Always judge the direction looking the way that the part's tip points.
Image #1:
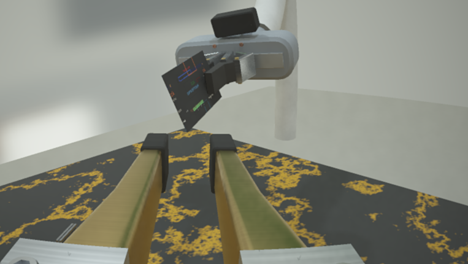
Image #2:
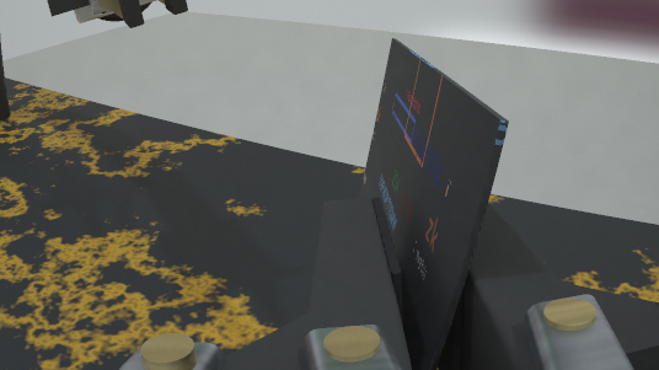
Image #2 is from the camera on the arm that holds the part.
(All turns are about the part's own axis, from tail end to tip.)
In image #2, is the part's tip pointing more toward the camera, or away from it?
away
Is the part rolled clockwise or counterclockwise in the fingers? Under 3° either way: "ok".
clockwise
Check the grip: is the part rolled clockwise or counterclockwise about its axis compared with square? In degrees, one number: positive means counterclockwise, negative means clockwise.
-15
